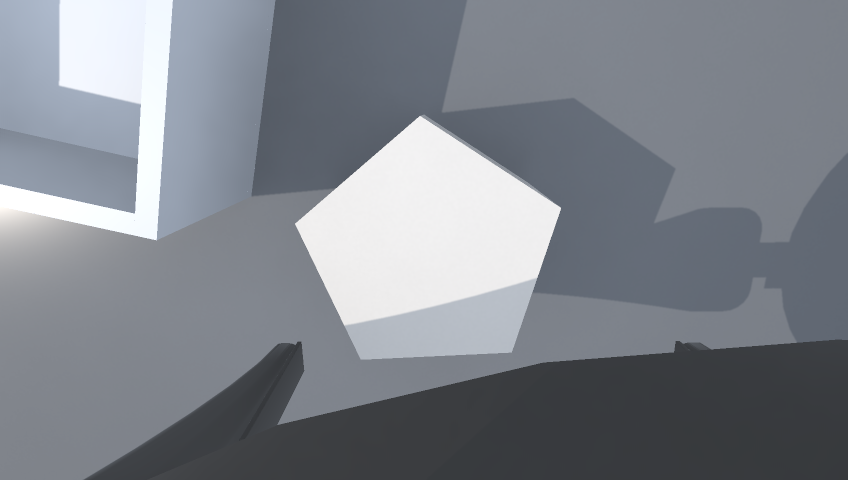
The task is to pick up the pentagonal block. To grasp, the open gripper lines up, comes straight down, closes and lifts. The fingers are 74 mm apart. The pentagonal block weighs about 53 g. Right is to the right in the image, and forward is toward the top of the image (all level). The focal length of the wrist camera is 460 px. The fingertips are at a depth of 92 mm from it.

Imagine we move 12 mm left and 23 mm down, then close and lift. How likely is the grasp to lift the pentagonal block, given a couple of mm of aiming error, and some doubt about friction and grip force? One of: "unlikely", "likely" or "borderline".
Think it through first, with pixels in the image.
Open fingertips: (281, 308) and (579, 307)
Their height above the table: 15 mm
Way in: clear.
The fingers overlap it by 19 mm from their tips.
Width at the pads: 34 mm
Once gripped, the pads press on it about 20° from head-on.
Weight: about 53 g
Center of mass: (430, 235), 21 mm horizontally from the middle of where it's gripped
The pads can hold that.
Answer: likely

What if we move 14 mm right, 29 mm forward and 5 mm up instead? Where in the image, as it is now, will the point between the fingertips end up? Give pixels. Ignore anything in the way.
(576, 224)

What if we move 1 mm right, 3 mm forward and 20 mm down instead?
(480, 301)

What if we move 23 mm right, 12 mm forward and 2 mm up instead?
(612, 304)
